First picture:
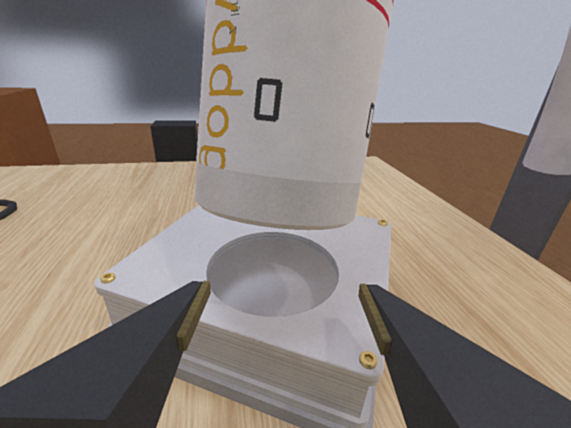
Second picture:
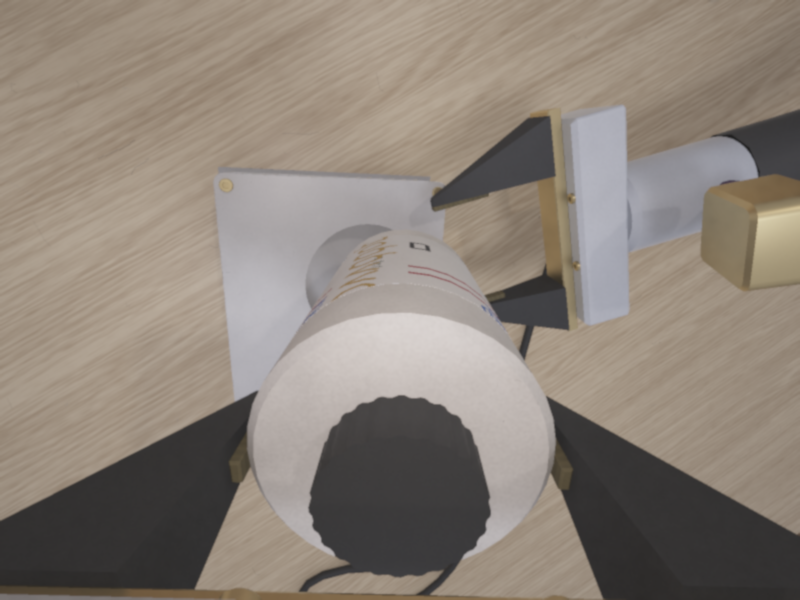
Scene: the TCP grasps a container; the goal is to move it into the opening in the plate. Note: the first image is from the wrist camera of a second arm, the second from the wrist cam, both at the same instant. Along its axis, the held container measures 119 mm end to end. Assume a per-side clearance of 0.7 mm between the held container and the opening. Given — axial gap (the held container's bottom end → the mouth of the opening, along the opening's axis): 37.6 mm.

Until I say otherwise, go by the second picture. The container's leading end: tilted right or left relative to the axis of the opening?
right

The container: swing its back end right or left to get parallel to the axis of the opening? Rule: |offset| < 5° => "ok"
right

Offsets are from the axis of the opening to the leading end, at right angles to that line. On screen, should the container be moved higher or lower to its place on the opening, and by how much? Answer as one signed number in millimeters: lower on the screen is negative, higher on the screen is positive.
-3.3 mm

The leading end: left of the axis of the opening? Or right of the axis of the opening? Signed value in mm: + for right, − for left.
9.8

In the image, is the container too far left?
No
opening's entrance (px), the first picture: [273, 266]
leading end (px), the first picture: [275, 208]
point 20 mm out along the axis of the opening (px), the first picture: [274, 232]
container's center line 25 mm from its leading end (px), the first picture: [282, 147]
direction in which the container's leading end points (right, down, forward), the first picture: [-0.12, 0.97, 0.21]
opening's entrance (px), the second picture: [366, 284]
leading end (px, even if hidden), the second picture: [403, 298]
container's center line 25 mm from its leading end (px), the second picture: [402, 318]
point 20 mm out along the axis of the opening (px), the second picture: [374, 295]
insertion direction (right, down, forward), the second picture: [-0.27, -0.31, 0.91]
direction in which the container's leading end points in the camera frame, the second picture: [0.01, -0.32, 0.95]
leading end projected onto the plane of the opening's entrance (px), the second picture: [384, 277]
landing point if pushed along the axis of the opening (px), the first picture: [273, 279]

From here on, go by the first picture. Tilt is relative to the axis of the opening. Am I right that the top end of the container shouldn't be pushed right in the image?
Yes

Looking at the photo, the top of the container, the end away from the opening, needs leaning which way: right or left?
left
